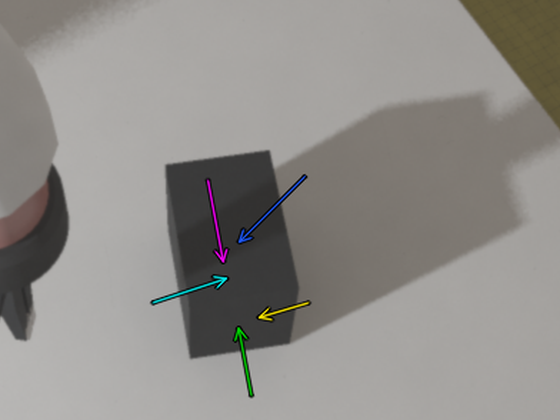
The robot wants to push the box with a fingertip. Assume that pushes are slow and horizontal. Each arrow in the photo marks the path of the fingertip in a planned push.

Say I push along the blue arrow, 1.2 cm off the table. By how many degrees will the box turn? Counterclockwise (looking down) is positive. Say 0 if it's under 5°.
20
